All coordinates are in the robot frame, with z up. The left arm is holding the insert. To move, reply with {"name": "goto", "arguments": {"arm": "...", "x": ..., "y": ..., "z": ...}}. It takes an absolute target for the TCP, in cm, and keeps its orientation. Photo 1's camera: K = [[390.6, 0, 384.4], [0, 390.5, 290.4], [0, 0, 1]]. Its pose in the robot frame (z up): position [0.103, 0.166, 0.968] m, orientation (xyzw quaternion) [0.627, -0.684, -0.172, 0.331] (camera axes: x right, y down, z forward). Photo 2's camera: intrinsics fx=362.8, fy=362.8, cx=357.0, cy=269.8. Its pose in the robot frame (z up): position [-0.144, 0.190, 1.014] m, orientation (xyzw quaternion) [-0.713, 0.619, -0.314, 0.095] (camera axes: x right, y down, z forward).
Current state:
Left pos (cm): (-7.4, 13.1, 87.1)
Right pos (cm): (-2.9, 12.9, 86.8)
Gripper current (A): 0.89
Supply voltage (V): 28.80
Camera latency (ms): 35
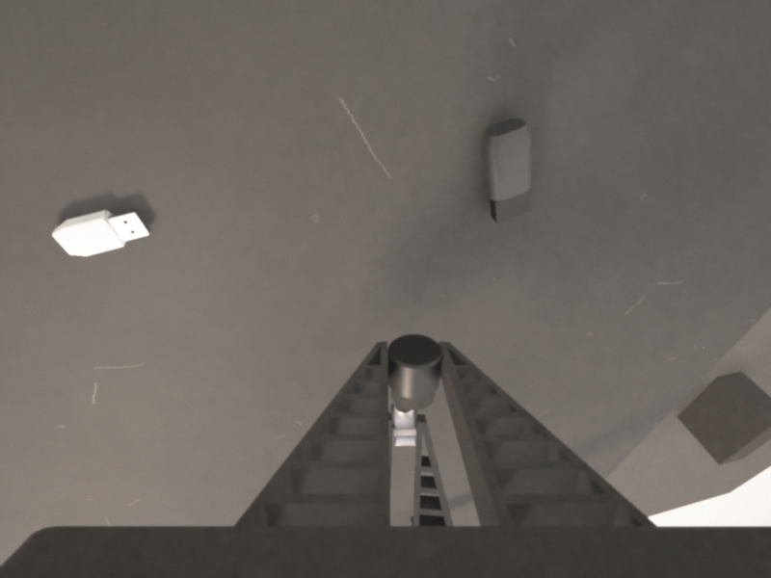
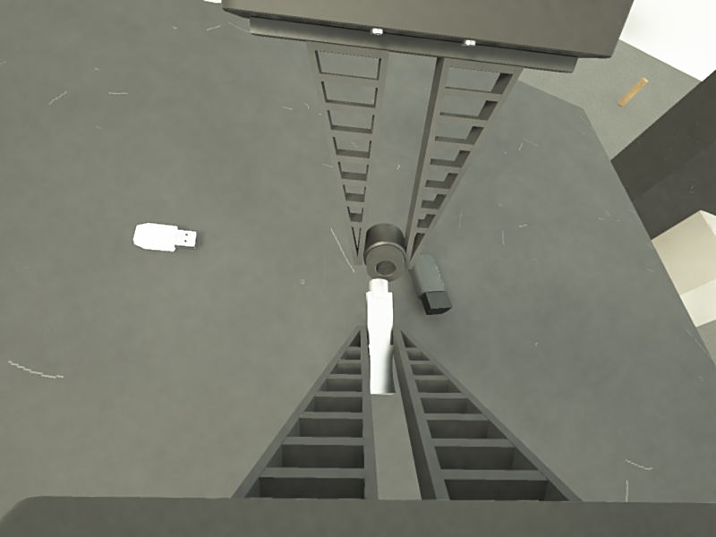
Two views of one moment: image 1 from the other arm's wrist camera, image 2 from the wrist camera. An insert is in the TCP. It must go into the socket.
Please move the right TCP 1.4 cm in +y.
{"name": "goto", "arguments": {"arm": "right", "x": -2.9, "y": 14.3, "z": 86.8}}
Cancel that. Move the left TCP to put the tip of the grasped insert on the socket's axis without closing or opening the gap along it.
{"name": "goto", "arguments": {"arm": "left", "x": -7.4, "y": 12.8, "z": 87.4}}
